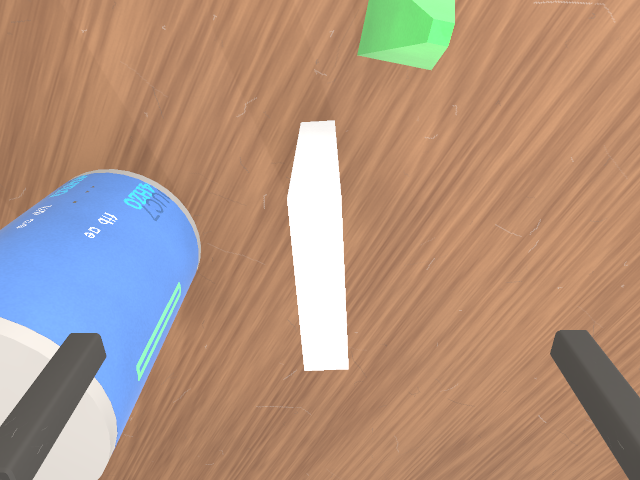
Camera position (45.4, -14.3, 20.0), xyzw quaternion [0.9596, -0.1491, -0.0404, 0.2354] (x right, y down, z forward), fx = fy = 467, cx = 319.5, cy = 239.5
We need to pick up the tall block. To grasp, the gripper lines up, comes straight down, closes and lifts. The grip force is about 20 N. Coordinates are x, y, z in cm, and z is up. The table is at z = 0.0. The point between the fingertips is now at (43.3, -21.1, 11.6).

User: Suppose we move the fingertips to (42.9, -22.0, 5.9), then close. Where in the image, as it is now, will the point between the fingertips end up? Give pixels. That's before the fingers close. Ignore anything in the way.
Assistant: (323, 257)

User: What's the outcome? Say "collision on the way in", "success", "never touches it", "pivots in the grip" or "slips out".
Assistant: success
